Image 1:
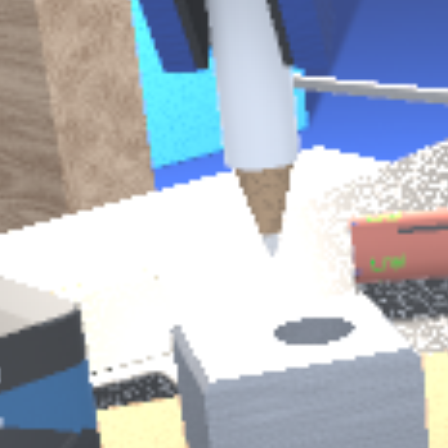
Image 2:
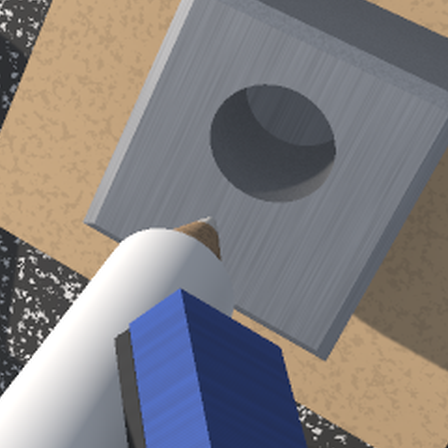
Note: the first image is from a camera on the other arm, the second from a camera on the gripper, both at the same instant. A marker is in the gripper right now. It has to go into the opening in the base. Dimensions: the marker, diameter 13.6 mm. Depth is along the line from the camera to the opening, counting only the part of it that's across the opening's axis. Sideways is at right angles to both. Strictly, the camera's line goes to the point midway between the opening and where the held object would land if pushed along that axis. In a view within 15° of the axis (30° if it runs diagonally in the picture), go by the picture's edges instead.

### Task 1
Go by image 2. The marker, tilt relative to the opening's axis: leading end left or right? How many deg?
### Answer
0 degrees

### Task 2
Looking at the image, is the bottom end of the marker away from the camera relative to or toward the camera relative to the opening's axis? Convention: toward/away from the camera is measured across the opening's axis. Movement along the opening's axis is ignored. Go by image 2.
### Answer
away

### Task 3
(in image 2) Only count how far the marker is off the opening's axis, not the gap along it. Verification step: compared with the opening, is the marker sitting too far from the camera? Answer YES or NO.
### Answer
YES
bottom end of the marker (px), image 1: [272, 254]
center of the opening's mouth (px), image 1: [313, 330]
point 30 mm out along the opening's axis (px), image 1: [299, 178]
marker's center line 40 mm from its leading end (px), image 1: [250, 39]
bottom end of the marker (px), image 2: [210, 222]
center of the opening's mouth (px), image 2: [271, 143]
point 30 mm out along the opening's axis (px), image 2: [215, 237]
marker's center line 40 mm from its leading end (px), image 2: [100, 399]
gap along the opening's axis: 16 mm
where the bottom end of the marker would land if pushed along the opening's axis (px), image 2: [239, 176]
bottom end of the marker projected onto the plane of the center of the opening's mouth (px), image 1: [280, 333]
